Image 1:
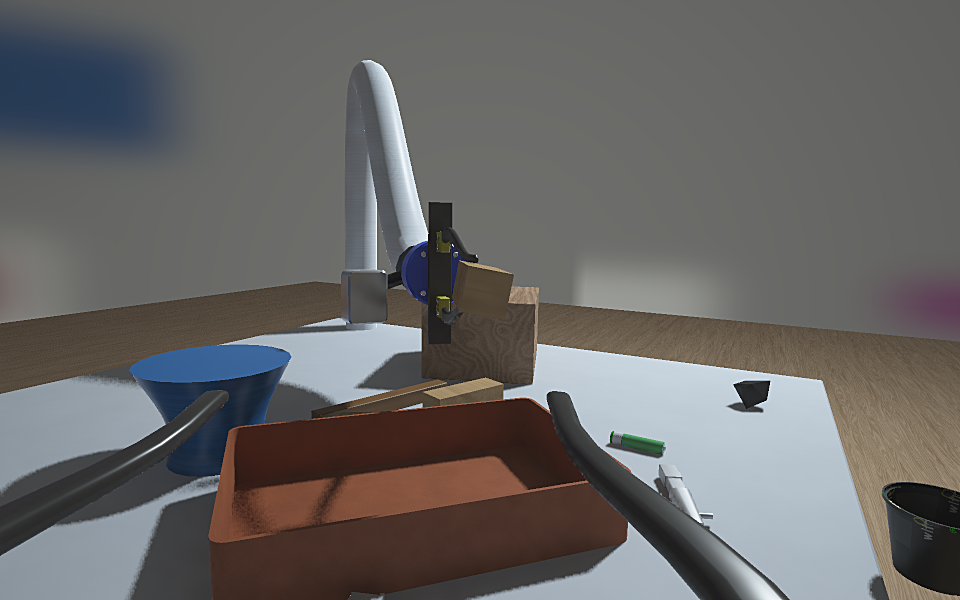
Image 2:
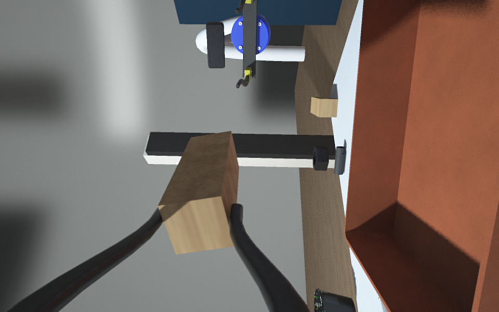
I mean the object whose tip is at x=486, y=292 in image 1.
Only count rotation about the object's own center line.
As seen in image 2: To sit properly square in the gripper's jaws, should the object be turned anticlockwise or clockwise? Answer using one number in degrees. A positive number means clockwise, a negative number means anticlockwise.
10

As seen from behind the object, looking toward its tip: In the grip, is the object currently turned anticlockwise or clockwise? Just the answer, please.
Anticlockwise

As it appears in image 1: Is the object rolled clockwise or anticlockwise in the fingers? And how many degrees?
Clockwise, 10°

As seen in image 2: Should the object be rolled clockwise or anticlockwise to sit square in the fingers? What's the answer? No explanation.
Clockwise
